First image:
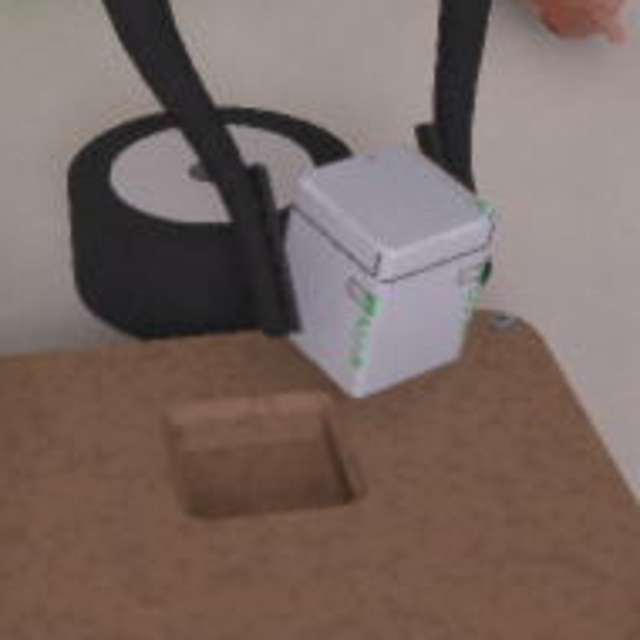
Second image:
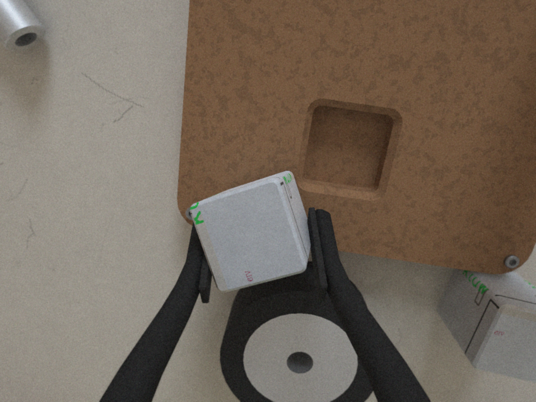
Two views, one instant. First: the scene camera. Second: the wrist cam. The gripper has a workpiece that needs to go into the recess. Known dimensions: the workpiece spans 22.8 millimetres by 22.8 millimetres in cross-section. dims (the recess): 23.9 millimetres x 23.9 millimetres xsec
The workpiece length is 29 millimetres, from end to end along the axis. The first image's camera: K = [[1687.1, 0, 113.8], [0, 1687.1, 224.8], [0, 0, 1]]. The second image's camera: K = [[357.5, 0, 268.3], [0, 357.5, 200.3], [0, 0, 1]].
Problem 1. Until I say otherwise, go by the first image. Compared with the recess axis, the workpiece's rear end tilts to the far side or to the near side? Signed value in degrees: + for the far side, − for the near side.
-5
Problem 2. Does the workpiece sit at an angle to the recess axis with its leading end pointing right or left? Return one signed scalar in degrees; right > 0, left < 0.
-9
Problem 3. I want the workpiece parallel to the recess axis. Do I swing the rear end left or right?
Left
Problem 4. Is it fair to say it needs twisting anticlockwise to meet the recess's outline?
No
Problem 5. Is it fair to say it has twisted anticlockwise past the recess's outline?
Yes
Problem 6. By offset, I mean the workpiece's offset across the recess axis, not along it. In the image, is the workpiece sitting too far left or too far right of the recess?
Right
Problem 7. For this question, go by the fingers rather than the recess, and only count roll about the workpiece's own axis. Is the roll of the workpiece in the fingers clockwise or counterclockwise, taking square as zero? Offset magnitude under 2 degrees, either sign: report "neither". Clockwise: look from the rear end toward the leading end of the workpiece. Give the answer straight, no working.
Counterclockwise
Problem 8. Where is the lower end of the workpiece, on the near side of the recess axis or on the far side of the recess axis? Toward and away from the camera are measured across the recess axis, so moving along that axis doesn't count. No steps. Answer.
Far side
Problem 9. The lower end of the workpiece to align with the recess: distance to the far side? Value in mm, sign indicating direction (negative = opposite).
-26.5
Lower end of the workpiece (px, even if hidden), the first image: (363, 338)
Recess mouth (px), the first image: (261, 452)
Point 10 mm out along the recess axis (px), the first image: (261, 398)
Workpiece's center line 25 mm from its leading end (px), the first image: (393, 213)
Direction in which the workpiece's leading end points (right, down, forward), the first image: [-0.09, 0.80, 0.60]
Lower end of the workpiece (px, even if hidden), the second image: (268, 215)
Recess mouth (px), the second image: (347, 151)
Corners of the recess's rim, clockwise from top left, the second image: (314, 104), (397, 116), (378, 195), (301, 184)
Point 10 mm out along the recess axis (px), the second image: (353, 157)
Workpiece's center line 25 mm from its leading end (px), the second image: (250, 234)
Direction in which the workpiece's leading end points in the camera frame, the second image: [0.17, -0.15, 0.97]
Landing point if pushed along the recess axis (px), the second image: (268, 212)
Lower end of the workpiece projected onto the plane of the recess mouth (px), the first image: (362, 353)
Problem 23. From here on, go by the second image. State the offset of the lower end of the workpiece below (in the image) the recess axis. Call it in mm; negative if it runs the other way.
19.6
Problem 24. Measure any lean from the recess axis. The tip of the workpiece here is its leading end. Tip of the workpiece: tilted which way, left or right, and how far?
6° to the right
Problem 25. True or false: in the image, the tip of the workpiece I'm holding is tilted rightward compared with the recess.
True
